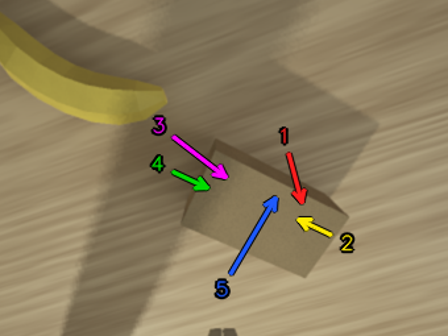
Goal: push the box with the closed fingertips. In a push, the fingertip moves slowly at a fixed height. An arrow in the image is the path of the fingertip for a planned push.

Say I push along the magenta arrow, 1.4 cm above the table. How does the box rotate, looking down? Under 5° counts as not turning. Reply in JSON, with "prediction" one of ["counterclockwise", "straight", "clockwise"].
{"prediction": "straight"}
